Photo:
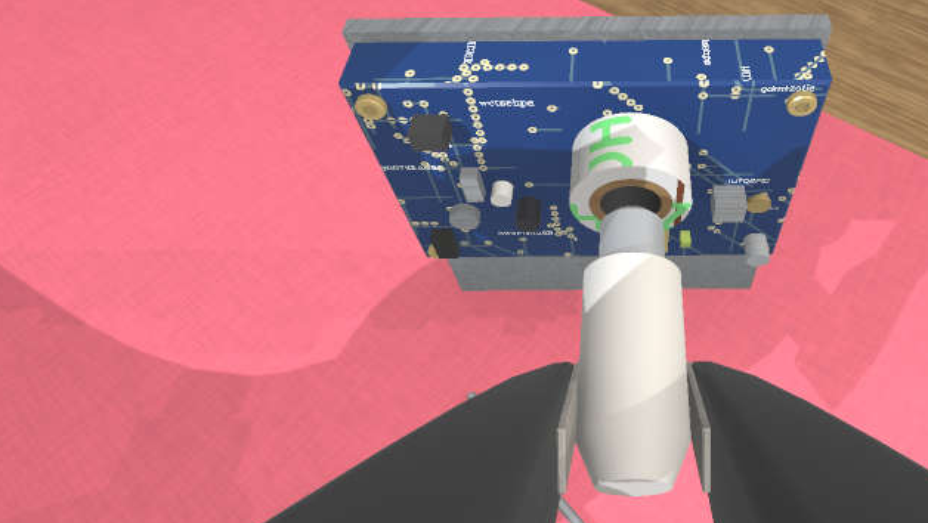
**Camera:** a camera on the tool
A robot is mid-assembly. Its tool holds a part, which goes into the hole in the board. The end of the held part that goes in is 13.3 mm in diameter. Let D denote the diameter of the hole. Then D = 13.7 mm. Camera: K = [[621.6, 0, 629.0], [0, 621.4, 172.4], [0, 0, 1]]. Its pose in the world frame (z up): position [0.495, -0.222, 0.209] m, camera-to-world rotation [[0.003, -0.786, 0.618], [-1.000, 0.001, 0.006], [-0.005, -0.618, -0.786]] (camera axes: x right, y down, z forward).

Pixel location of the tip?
(631, 218)
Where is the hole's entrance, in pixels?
(630, 204)
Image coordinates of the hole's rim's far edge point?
(630, 221)
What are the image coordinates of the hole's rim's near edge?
(630, 185)
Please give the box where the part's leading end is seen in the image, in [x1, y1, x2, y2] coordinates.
[609, 205, 653, 230]
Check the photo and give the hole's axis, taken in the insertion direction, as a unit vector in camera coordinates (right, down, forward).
[-0.01, -0.79, 0.62]
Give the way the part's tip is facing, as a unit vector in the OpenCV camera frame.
[0.00, -0.79, 0.62]
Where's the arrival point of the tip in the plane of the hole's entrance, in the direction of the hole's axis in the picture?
(631, 196)
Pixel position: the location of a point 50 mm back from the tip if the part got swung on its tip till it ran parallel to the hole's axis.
(634, 475)
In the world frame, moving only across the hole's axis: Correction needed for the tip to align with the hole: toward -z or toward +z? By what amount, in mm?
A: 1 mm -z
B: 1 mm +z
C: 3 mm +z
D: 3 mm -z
D
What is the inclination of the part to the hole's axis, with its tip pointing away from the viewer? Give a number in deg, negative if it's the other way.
-0.1
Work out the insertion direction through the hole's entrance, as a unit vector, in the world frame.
[1.00, 0.01, 0.00]
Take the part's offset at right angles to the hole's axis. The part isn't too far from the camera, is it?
No, it isn't.
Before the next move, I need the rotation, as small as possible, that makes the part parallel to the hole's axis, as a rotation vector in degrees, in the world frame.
[0, 0, 0]
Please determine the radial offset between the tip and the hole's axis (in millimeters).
3 mm
